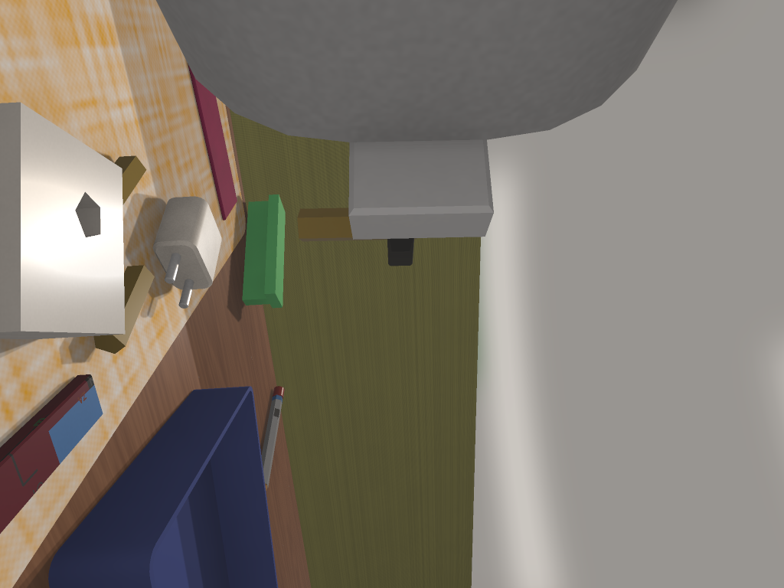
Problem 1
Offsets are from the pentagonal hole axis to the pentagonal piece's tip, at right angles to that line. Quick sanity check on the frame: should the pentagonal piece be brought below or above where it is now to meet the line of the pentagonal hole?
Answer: Above
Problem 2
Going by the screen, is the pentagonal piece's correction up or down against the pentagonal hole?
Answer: The correction is up on the screen.
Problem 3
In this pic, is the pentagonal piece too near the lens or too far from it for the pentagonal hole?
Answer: Too far
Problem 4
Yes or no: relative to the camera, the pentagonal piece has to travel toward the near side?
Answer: Yes
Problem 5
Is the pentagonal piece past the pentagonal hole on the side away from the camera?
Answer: Yes
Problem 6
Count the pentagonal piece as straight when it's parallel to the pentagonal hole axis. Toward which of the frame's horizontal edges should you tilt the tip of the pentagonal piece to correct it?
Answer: Toward the bottom edge
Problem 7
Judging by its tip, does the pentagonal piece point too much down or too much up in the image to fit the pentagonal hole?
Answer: up
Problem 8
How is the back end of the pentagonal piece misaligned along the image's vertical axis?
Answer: Tilted down
